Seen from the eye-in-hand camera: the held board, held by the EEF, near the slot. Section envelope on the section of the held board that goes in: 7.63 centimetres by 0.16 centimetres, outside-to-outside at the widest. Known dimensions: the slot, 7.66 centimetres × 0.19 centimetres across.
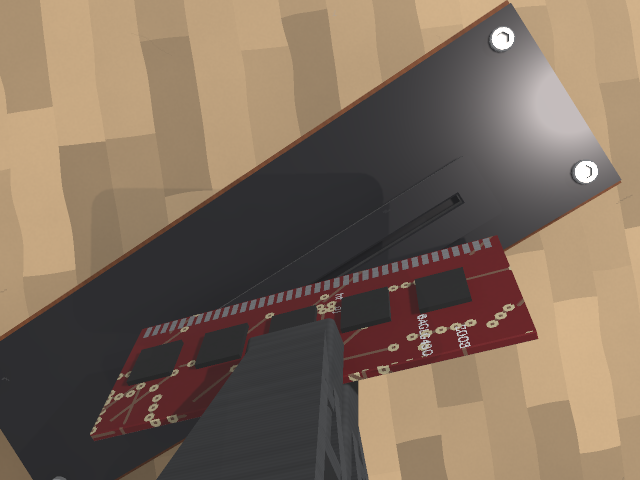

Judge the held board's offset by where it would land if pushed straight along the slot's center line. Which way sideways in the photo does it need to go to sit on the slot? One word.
left

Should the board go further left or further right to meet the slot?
left

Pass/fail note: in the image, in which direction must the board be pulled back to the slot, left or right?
Left

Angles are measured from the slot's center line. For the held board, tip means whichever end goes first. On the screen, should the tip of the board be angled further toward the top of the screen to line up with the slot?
No

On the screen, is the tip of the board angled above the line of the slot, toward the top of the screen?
Yes

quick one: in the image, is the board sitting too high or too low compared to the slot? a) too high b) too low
a

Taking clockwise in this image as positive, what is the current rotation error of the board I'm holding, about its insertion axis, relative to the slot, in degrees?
+16°

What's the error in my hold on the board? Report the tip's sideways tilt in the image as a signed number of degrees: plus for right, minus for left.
-4°
